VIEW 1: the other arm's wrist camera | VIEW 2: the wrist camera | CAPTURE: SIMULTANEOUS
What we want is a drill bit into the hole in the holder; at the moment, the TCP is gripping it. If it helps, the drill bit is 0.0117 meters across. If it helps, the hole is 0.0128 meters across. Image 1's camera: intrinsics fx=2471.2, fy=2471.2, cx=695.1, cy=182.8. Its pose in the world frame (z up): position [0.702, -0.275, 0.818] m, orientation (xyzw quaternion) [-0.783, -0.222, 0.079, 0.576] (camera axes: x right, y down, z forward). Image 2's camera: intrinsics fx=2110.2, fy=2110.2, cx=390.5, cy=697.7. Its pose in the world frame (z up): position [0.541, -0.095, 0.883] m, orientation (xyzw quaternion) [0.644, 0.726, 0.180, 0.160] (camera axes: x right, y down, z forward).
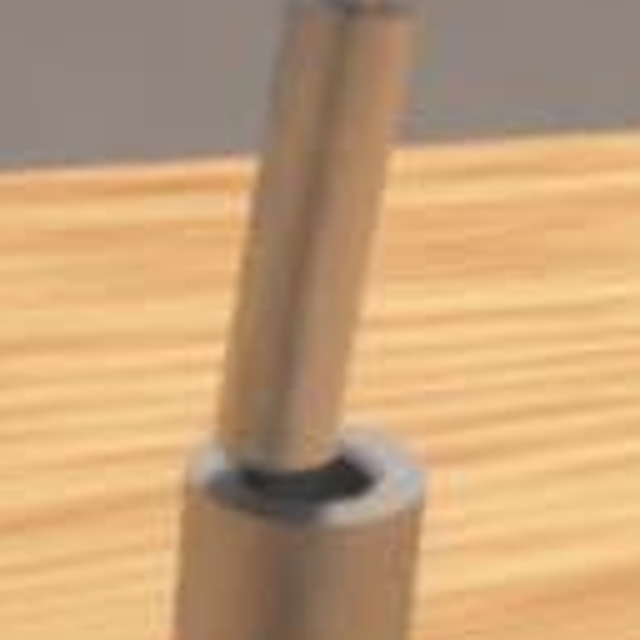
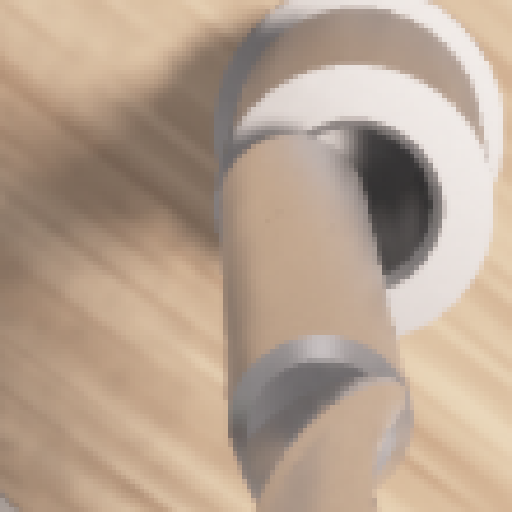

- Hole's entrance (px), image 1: [306, 468]
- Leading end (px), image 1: [271, 453]
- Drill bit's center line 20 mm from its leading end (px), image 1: [306, 254]
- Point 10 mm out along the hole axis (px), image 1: [315, 373]
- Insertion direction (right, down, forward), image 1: [-0.13, 0.94, 0.32]
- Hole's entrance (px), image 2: [354, 208]
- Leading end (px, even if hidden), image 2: [292, 202]
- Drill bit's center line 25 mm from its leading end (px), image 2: [306, 313]
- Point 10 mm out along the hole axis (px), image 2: [352, 242]
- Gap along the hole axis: 3.2 mm
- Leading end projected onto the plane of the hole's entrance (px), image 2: [293, 191]
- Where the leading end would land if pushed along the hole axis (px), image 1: [268, 484]

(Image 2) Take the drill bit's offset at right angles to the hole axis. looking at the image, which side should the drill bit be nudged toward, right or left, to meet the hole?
right

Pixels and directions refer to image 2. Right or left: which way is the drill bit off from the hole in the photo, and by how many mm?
Left, 5.0 mm

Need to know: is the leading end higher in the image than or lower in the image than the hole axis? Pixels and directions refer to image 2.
Higher

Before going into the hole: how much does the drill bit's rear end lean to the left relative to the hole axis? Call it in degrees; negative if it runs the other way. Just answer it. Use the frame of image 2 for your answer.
-5

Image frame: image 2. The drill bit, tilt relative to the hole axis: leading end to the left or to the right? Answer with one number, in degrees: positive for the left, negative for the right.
5

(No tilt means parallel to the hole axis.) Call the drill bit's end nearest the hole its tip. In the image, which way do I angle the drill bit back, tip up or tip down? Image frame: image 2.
Tip down

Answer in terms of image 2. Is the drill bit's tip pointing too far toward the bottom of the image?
No
